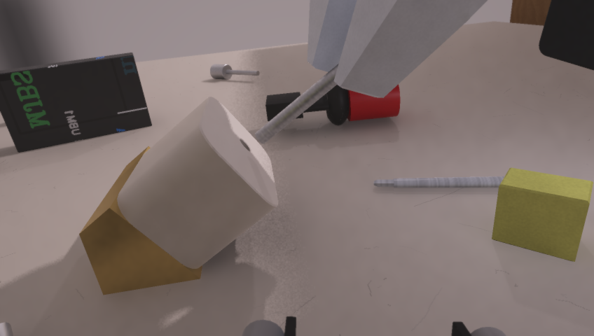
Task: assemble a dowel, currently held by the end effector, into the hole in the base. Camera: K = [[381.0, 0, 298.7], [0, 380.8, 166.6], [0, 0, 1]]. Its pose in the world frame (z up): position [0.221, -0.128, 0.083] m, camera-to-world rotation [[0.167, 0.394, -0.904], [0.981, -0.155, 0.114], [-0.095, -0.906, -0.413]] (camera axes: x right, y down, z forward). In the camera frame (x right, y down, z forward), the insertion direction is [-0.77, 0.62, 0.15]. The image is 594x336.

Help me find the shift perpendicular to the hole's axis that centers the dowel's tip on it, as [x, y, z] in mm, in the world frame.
[-2.9, -0.3, 0.6]
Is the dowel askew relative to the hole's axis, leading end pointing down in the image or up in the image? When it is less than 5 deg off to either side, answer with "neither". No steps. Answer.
neither
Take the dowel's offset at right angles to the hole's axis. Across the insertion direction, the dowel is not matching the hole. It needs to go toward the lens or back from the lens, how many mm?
Back from the lens, 2.5 mm.
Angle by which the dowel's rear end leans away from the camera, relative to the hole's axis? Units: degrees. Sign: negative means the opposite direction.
-7
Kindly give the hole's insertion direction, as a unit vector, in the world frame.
[-0.03, -0.84, -0.55]
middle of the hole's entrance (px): [245, 145]
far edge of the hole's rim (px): [247, 143]
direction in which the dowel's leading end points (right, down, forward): [-0.76, 0.59, 0.27]
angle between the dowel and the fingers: 30 deg
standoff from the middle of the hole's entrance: 6.2 mm
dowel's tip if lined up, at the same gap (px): [258, 134]
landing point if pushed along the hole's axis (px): [247, 149]
